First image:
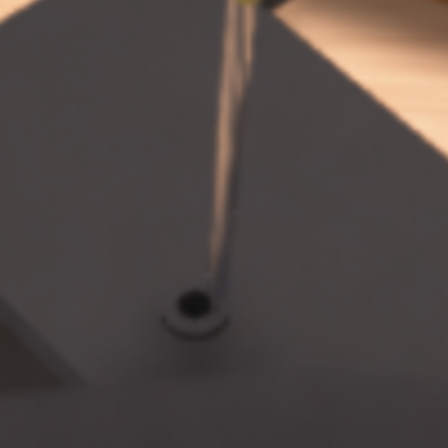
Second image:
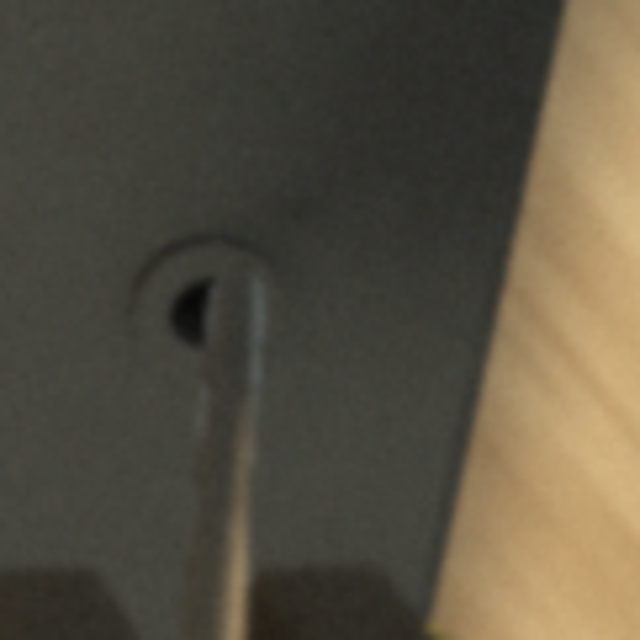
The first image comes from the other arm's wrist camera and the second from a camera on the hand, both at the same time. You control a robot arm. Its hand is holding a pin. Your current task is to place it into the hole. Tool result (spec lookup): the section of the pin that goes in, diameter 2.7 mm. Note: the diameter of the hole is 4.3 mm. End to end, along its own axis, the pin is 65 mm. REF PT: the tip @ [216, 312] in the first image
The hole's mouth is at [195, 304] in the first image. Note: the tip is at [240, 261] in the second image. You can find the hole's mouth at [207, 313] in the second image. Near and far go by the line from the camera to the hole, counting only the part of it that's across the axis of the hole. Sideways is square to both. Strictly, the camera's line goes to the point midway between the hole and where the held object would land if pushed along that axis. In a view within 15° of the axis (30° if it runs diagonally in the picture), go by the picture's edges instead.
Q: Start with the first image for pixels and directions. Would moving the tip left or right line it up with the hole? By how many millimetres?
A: 2 mm left
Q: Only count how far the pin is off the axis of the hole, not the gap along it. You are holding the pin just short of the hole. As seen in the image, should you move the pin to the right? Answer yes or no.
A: No
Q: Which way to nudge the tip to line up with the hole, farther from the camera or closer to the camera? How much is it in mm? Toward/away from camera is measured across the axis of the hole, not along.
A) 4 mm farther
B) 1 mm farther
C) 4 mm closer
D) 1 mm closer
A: A
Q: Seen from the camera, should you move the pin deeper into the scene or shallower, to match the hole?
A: Deeper
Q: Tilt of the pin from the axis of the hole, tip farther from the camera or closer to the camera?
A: closer
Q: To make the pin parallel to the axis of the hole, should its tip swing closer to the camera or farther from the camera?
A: farther
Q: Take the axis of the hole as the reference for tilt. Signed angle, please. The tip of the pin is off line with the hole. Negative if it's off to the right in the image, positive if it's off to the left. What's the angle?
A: 4°
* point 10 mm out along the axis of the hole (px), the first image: [193, 254]
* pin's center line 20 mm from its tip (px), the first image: [227, 176]
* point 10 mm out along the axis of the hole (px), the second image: [241, 376]
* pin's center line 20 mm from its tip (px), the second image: [226, 431]
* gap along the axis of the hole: 4 mm
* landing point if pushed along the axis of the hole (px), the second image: [228, 241]
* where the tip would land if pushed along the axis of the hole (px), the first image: [216, 329]
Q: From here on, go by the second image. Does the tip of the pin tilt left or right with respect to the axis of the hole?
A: right
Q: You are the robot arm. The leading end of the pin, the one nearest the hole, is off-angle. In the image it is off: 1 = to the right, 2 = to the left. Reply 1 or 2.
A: 1
